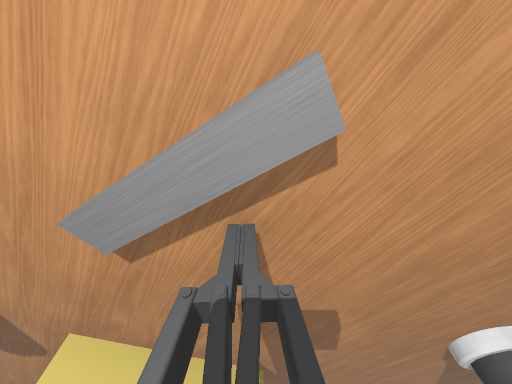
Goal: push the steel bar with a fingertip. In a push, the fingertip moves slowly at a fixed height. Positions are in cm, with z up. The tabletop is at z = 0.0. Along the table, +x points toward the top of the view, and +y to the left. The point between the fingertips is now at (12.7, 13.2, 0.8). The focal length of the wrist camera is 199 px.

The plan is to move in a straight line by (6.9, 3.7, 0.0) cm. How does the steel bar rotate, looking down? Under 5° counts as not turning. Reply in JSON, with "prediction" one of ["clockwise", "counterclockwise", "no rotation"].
{"prediction": "counterclockwise"}
